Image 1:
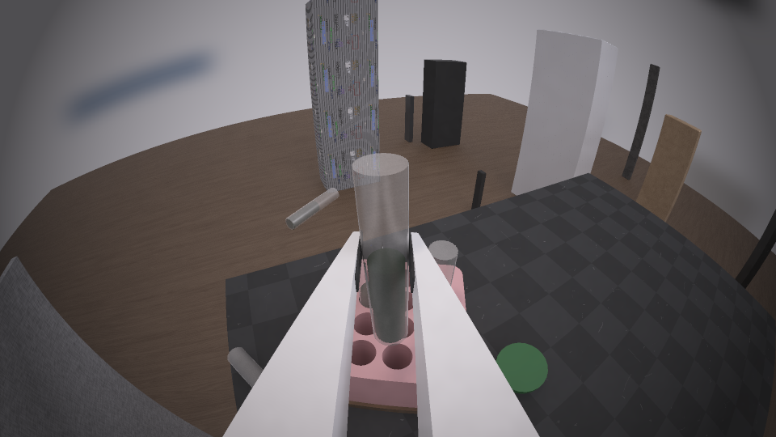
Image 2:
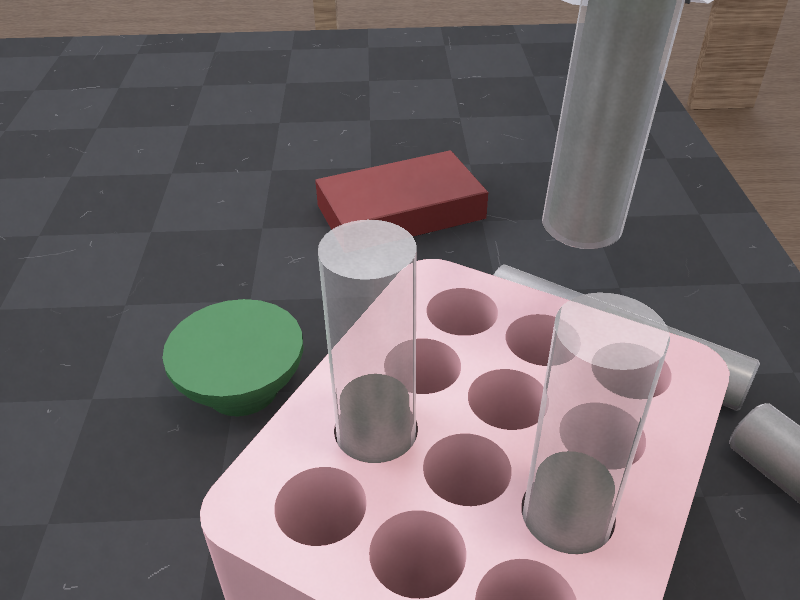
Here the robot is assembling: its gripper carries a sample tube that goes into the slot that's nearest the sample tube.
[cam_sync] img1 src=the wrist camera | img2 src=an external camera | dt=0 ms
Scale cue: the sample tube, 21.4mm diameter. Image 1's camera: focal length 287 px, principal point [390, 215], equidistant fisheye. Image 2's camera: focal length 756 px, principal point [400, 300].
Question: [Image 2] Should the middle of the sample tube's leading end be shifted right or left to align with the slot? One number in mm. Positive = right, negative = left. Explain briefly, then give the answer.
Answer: Tip at [581, 226], slot at [542, 339]
Gap along the axis ≈ 40.4 mm
Pushed straight in, it lands at [562, 335]
Its miss has a component of 18.1 px right
Scale that way ≈ 3.37 px/mm
Offset = 18.1 / 3.37 = 5.4 mm
Final answer: -5.4

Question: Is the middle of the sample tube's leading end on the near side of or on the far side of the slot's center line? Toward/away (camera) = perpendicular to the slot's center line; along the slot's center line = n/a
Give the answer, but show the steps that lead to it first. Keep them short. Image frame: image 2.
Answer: Image 2: tip at [581, 226], slot at [542, 339]
Image 1: tip at [390, 332], slot at [397, 356]
Let g be the gap along the axis, d the offset away from image 2's camera, and s the offset to the right in image 2
s ≈ 5.4 mm
In image 2 it looks 31.5 mm out along the axis: 0.73 g + 0.68 d - 0.01 s = 31.5
In image 1 it looks 15.1 mm out along the axis: 0.46 g - 0.87 d - 0.16 s = 15.1
Solving: g = 40.4 mm, d = 3.0 mm
Final answer: far side

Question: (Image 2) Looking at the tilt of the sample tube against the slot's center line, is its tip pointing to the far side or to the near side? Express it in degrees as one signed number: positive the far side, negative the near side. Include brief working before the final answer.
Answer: If it were straight, the sample tube would be seen about 56° from end-on
It's seen about 55° from end-on
Its upper end leans 56 - 55 = 1° to the near side, so its tip points to the far side
Final answer: 1

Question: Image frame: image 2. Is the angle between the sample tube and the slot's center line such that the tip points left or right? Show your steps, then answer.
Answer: Tip at [581, 226]
50 mm back along its center line: [621, 47]
If it were straight, that would be at [614, 45]
The difference has a component of 7.5 px right
At about 4.57 px/mm, that's 7.5 / 4.57 = 1.6 mm
Its upper end leans asin(1.6 / 50) = 2° that way, so its tip points left
Final answer: left

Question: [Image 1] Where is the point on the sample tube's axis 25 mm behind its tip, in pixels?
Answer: [389, 308]

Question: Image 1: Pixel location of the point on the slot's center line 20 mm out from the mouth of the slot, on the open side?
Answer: [397, 343]

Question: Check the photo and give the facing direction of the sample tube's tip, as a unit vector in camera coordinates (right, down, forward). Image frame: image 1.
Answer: [0.04, 0.83, 0.56]

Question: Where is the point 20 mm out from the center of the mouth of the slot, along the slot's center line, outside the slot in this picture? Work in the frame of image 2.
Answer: [550, 288]

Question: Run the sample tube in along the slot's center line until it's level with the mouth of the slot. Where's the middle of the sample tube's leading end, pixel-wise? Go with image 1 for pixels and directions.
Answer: [390, 360]
